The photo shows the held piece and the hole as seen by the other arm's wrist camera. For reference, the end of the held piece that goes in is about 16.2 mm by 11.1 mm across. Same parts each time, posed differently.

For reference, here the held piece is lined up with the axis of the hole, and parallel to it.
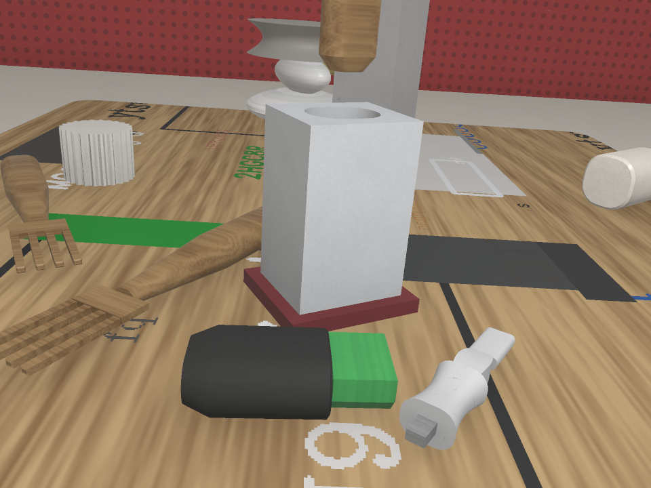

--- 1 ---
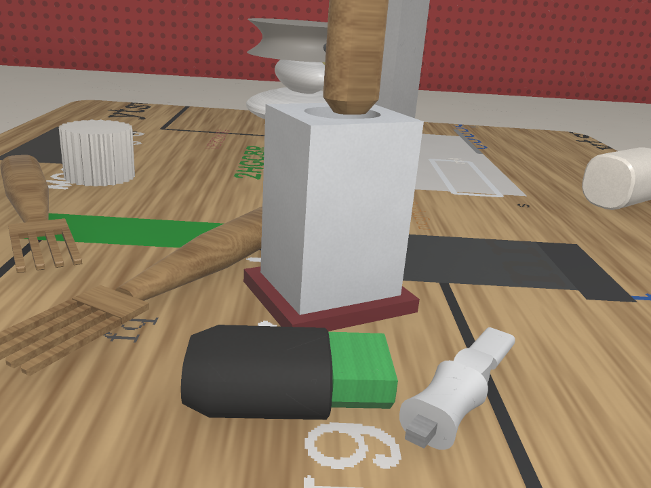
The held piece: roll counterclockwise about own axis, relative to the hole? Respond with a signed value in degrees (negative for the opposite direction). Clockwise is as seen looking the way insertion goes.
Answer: 0.0

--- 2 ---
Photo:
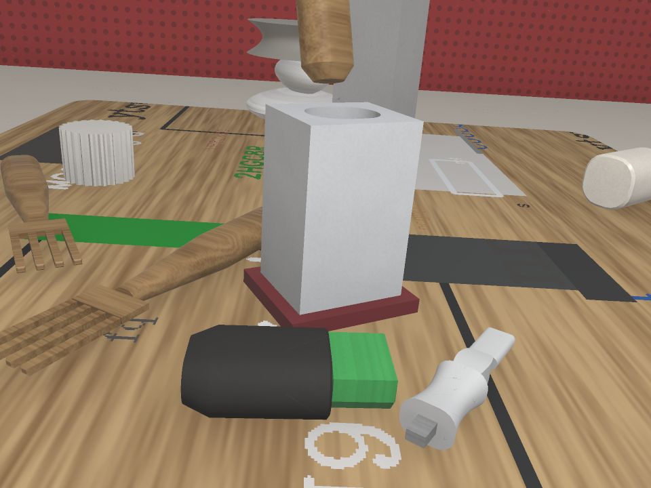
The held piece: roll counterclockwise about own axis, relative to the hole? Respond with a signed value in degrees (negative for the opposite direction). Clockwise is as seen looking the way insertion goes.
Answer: 19.7

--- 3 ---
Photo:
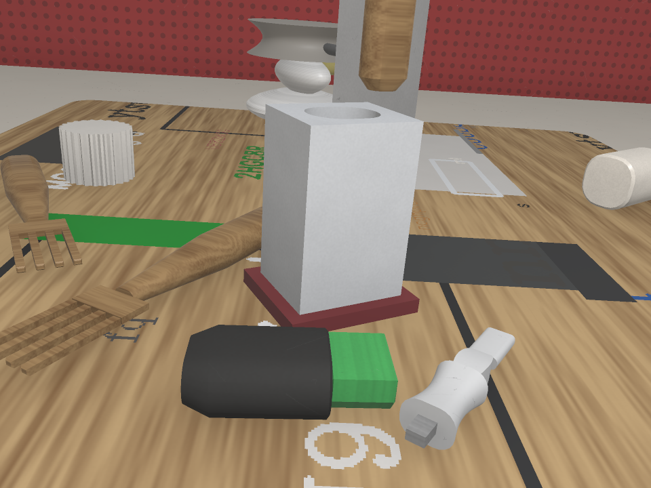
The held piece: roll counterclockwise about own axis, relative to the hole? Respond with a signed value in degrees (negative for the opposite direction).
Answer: 0.0

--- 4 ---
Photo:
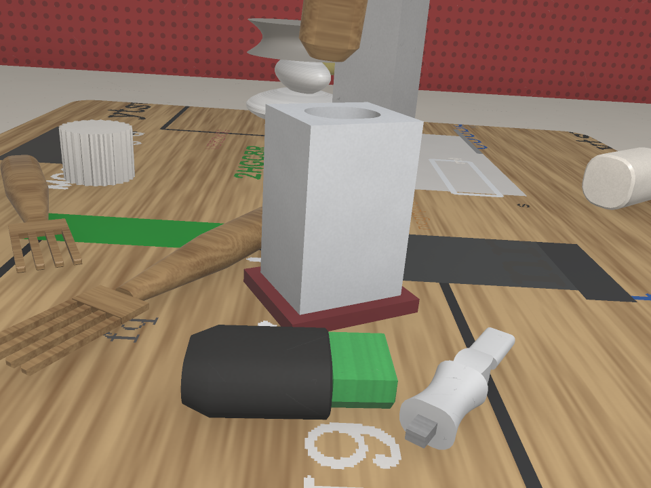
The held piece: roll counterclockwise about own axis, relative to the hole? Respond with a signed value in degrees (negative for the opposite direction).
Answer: -22.4

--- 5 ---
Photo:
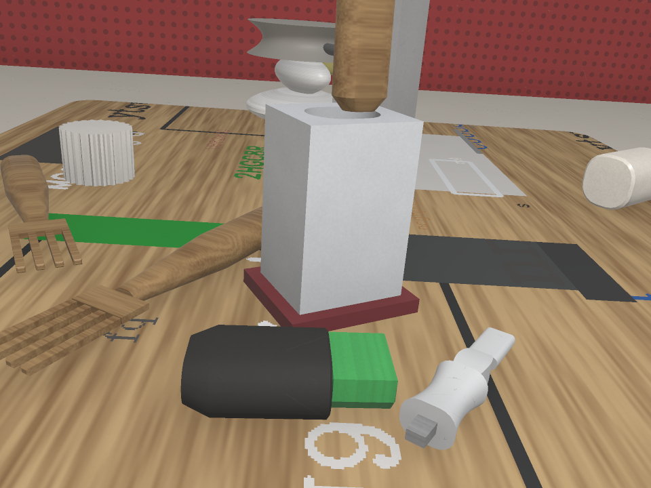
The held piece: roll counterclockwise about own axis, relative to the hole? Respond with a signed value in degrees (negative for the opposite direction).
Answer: -2.4

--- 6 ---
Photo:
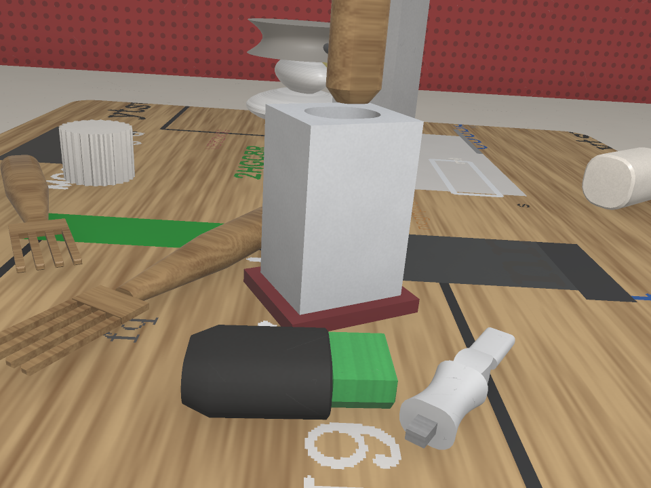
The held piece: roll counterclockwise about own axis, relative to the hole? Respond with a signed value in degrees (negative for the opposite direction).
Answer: 0.0

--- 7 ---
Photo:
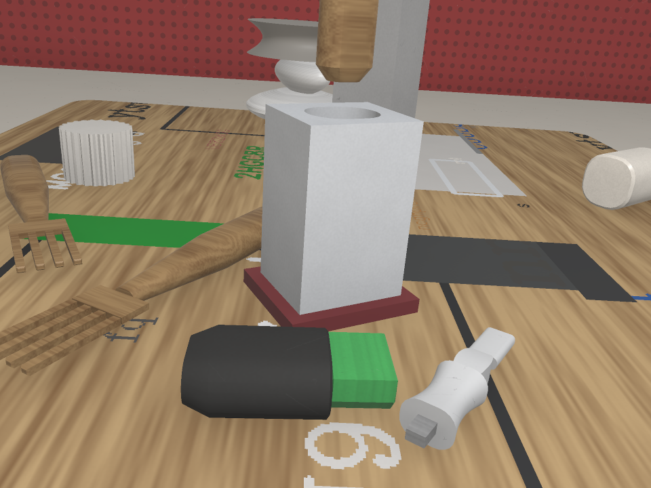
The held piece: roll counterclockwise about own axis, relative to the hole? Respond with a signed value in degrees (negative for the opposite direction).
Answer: 0.0
